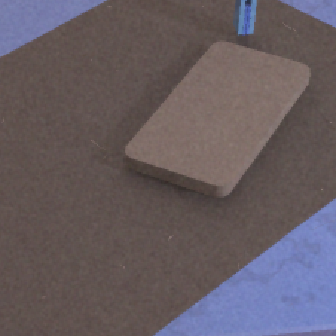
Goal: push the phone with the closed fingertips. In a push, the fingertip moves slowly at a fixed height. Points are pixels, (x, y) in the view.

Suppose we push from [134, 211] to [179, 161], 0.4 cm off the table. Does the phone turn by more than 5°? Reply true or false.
false
